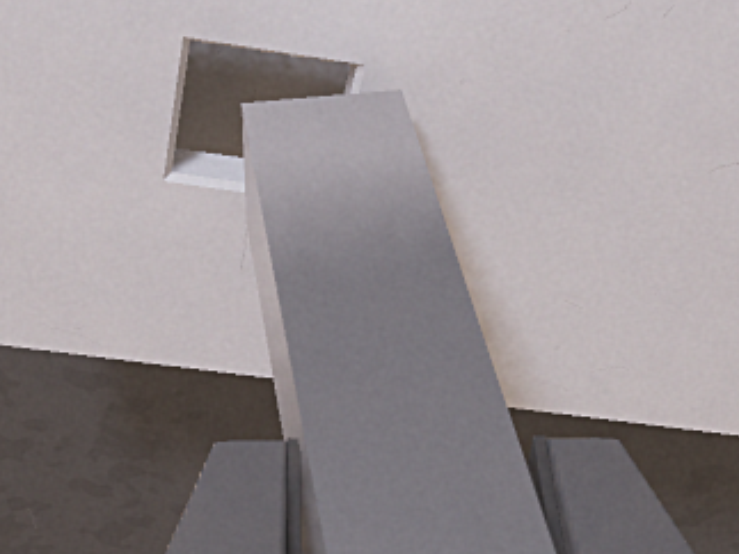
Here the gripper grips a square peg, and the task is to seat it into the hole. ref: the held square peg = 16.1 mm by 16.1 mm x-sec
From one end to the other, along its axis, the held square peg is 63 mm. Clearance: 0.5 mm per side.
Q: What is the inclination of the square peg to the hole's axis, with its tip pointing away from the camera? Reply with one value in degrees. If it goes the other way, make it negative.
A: -1

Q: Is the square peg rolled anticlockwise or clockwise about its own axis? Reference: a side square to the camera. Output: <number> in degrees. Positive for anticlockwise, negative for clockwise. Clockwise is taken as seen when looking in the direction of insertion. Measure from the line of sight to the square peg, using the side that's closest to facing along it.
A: -11

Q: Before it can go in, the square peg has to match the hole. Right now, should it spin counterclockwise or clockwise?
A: clockwise

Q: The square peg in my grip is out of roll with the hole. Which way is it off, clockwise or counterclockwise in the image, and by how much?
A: Counterclockwise, by 10°.

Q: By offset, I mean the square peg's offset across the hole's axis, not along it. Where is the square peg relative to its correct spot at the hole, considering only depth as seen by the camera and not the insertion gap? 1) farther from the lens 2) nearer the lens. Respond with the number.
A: 1

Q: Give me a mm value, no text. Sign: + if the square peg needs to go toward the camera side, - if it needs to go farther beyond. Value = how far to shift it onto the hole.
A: 1

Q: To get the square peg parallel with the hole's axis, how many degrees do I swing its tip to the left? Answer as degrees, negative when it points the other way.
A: -9

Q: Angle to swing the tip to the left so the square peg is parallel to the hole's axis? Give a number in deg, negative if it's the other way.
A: -9

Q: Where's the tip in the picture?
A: (321, 159)

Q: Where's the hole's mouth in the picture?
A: (261, 124)

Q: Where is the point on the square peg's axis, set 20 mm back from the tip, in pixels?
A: (354, 293)

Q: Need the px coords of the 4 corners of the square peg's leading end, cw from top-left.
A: (241, 103), (401, 89), (394, 211), (246, 225)

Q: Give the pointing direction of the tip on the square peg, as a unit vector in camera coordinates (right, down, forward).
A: [-0.16, -0.68, 0.71]

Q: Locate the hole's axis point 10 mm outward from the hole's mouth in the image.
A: (258, 184)

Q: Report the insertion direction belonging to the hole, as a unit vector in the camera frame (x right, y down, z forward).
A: [-0.01, -0.67, 0.74]

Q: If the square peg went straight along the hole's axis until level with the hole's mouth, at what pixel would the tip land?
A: (321, 133)

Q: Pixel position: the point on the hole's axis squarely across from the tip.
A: (259, 151)

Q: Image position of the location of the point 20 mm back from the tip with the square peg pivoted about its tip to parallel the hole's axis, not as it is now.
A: (322, 291)

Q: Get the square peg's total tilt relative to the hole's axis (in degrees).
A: 9
